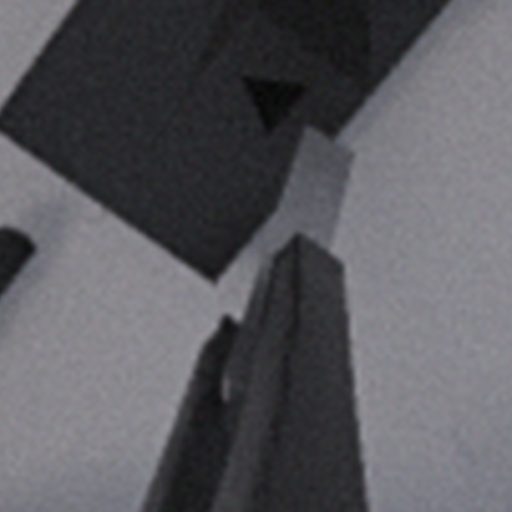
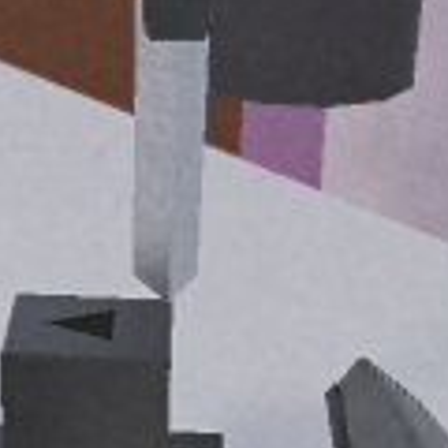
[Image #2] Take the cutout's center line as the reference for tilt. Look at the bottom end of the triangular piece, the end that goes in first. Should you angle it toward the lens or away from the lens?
toward

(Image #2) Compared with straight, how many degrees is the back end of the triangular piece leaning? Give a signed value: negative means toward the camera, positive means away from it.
-10.4°

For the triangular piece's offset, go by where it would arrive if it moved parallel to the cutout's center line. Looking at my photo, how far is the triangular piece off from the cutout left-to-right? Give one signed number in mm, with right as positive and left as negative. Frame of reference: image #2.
+8.5 mm

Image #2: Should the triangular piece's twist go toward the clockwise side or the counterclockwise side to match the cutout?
counterclockwise

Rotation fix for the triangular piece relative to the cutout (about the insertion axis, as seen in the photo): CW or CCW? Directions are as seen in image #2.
CCW

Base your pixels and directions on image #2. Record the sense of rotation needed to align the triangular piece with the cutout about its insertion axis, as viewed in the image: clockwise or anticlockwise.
anticlockwise
